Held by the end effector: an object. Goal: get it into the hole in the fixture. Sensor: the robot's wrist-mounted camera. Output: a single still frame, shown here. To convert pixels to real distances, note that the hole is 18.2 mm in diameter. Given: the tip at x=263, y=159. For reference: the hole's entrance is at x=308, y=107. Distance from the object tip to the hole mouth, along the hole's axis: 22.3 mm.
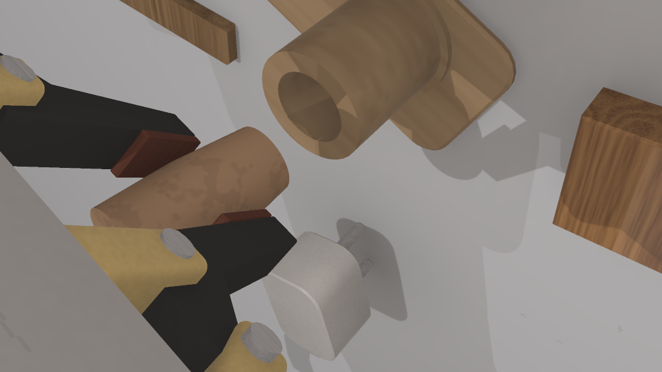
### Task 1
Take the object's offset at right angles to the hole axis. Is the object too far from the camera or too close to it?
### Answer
Too close to the camera, by 9 mm.

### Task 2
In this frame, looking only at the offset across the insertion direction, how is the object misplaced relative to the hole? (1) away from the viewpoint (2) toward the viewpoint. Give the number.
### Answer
2

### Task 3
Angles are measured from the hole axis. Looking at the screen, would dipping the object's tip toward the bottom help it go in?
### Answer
No

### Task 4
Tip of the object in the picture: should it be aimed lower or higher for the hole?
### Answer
higher
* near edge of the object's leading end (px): x=276, y=147
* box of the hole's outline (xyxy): [278, 71, 341, 141]
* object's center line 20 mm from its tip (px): x=180, y=216
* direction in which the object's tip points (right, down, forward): [0.68, -0.53, 0.50]
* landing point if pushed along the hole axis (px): x=334, y=98
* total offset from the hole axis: 10 mm
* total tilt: 5.1 degrees
